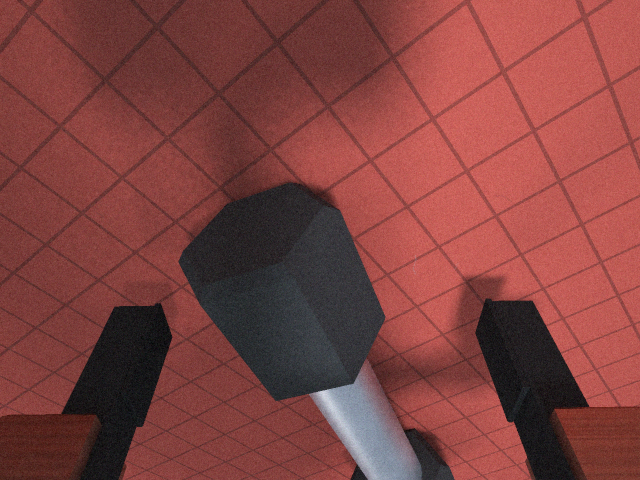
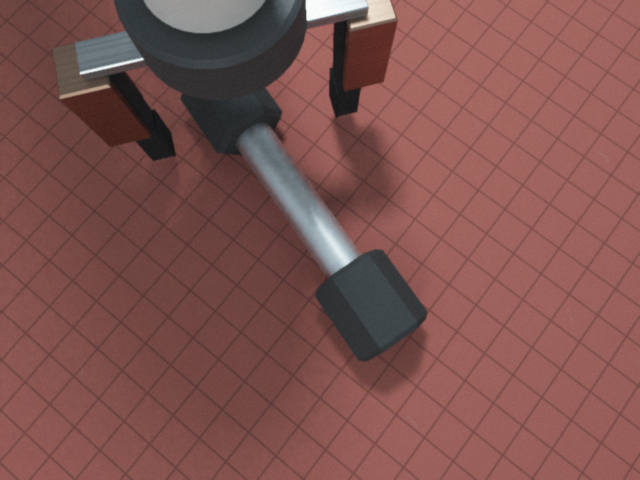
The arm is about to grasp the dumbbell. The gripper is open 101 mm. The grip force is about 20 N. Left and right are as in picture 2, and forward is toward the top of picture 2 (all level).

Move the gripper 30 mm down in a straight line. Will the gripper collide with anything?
Yes
